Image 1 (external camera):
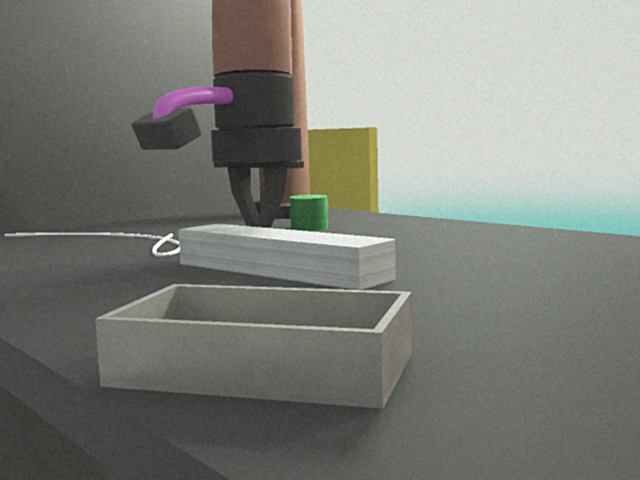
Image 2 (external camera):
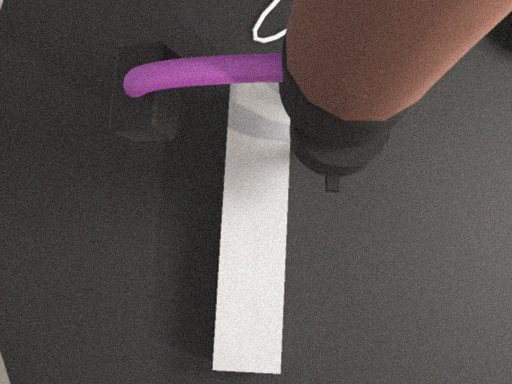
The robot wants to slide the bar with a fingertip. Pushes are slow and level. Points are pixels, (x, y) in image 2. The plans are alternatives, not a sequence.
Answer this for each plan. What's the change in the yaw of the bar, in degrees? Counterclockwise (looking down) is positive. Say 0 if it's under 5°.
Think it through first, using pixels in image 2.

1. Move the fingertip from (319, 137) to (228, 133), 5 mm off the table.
Center of mass: (254, 222)
Looking along the push, its line passes 67 mm right of the center of mass.
Pushing on the right turns it counterclockwise.
Answer: 25

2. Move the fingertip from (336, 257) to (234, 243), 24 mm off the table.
Center of mass: (254, 222)
Looking along the push, its line passes 17 mm left of the center of mass.
Pushing on the left turns it clockwise.
Answer: -20

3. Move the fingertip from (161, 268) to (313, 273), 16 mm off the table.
Center of mass: (254, 222)
Looking along the push, its line passes 34 mm right of the center of mass.
Pushing on the right turns it counterclockwise.
Answer: 37

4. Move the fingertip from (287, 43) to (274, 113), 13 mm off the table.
Center of mass: (254, 222)
Looking along the push, its line passes 1 mm right of the center of mass.
That leaves almost no lever to turn it.
Answer: 0

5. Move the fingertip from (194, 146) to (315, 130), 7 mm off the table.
Center of mass: (254, 222)
Looking along the push, its line passes 63 mm left of the center of mass.
Pushing on the left turns it clockwise.
Answer: -33

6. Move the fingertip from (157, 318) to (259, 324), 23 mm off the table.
Center of mass: (254, 222)
Looking along the push, its line passes 69 mm right of the center of mass.
Pushing on the right turns it counterclockwise.
Answer: 16
